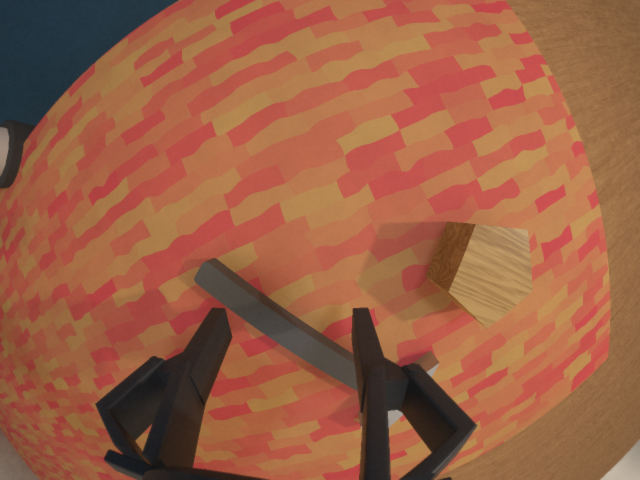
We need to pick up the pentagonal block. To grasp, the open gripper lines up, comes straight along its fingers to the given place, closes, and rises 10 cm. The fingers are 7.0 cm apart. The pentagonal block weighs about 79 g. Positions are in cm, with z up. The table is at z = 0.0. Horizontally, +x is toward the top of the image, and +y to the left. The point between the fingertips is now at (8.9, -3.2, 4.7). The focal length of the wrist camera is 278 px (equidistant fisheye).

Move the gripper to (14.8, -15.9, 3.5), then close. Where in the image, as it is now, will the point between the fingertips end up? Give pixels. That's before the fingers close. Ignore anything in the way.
(493, 220)

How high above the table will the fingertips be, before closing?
3.5 cm

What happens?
It's held firmly, and lifts cleanly.

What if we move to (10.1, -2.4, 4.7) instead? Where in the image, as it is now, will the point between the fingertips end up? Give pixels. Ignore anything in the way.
(271, 304)

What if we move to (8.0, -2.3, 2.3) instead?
(279, 322)

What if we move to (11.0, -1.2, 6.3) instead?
(241, 296)
